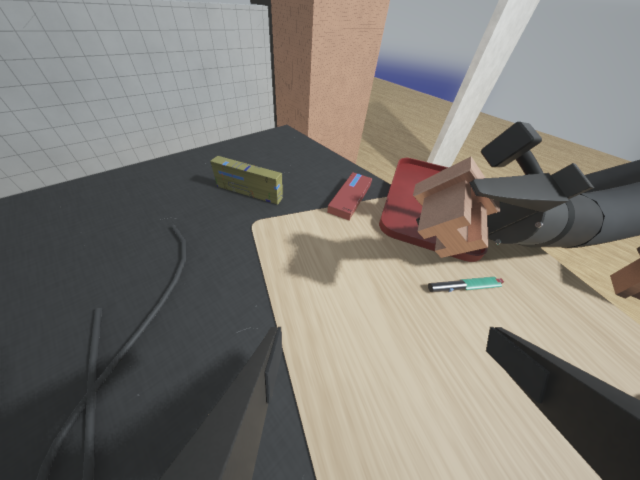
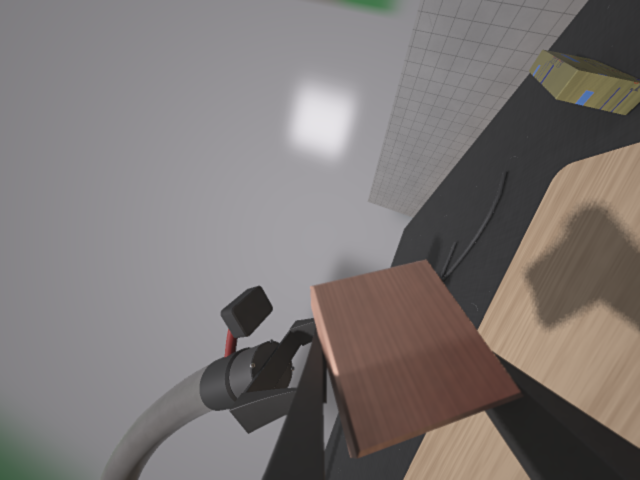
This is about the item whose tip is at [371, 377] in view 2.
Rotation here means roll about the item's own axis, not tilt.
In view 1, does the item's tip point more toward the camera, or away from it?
toward
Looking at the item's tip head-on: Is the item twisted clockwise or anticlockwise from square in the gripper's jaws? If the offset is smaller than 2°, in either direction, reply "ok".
clockwise
